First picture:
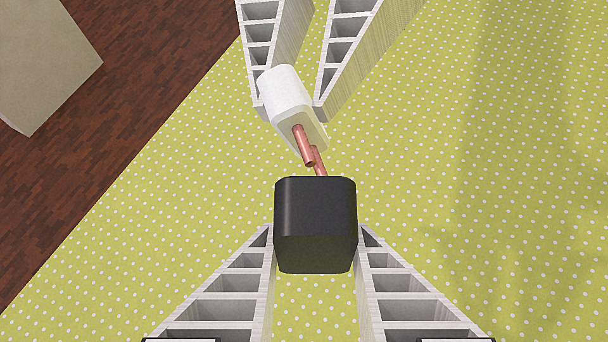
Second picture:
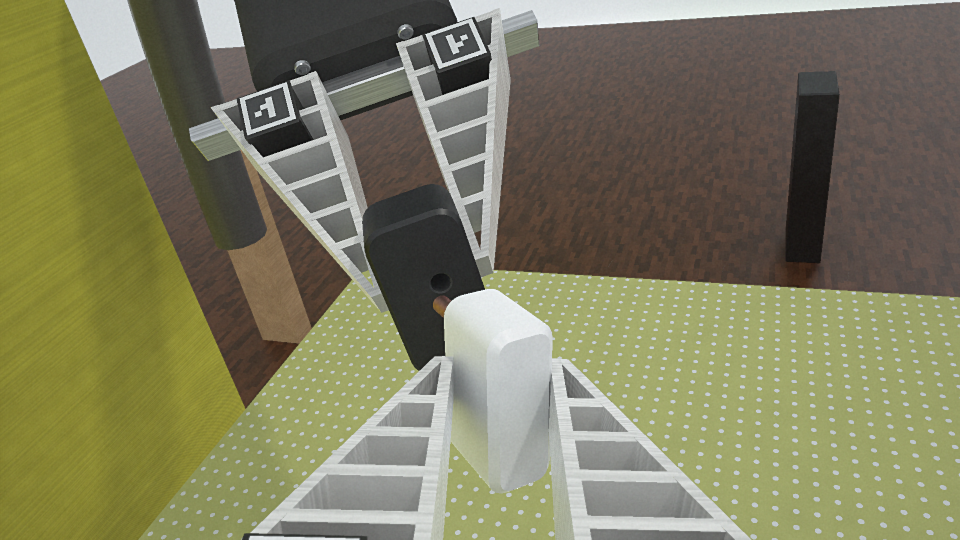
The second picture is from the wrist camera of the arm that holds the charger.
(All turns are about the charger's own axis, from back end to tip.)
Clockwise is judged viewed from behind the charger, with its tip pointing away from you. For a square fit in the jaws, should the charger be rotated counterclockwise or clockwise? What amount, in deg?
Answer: Clockwise, 2°

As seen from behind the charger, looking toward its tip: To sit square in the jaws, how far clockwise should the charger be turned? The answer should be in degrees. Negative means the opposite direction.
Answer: +2

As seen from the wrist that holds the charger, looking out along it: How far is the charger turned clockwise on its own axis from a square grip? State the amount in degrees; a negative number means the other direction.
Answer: -2

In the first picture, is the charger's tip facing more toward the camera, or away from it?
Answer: Toward
